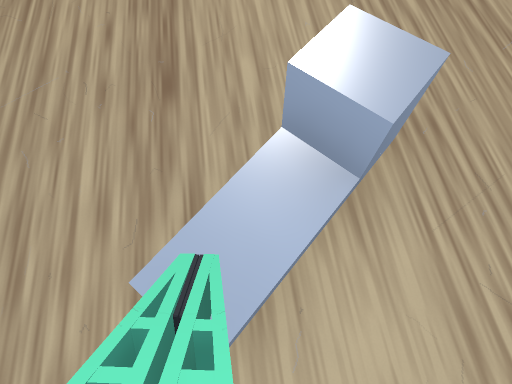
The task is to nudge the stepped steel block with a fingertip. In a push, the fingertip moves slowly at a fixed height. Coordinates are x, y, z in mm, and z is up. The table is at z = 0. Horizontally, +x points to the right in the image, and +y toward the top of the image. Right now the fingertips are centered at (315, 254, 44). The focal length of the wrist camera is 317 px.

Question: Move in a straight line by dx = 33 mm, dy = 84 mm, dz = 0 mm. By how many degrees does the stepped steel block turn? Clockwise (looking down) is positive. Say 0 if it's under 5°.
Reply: 10

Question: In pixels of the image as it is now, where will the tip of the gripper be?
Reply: (290, 74)
